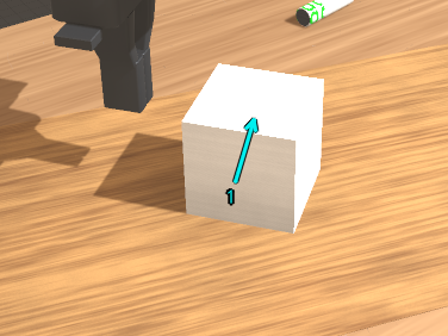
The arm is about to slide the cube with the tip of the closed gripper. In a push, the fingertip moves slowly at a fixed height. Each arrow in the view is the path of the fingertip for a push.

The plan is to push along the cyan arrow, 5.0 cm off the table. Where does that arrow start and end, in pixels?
From (235, 181) to (253, 120)

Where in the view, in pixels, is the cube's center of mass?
(255, 146)

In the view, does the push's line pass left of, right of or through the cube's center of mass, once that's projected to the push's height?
Through it

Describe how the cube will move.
It slides along with almost no turn.
